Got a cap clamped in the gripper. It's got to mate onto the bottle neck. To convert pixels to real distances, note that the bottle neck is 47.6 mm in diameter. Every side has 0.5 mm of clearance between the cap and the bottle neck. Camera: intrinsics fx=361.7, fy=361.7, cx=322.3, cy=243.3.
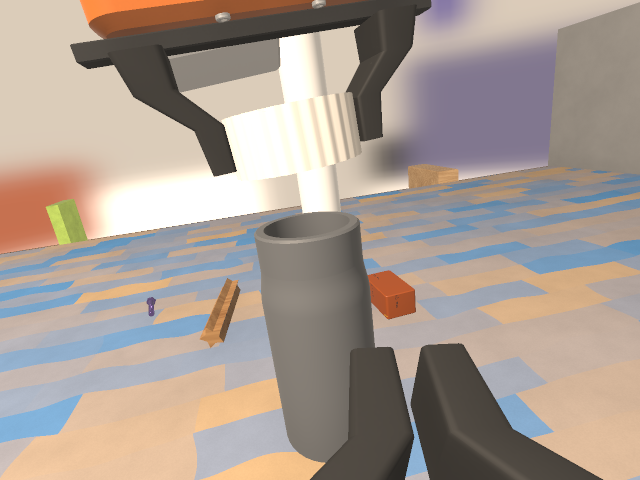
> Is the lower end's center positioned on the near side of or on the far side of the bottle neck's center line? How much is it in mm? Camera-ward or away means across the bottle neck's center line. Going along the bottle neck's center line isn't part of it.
near side, 3 mm
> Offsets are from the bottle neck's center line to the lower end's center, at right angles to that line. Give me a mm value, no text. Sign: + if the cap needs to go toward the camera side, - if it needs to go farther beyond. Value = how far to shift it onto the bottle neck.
-3
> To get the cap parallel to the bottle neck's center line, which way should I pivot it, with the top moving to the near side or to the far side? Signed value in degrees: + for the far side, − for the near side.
0
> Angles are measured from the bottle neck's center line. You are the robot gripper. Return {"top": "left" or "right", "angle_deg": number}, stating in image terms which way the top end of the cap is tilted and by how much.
{"top": "left", "angle_deg": 5}
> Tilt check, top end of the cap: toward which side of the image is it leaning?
Left
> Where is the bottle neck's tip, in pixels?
[306, 224]
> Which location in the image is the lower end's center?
[299, 164]
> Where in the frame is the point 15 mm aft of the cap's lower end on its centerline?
[291, 127]
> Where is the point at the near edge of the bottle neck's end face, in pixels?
[308, 239]
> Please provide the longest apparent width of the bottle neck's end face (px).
102 px
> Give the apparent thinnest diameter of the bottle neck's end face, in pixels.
26 px
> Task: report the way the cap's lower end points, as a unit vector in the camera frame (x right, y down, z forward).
[0.20, 0.93, 0.32]
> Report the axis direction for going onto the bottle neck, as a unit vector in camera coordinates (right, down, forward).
[0.12, 0.94, 0.31]
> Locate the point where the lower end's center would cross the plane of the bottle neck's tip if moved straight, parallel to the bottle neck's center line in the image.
[308, 225]
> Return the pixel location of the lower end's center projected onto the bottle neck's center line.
[298, 164]
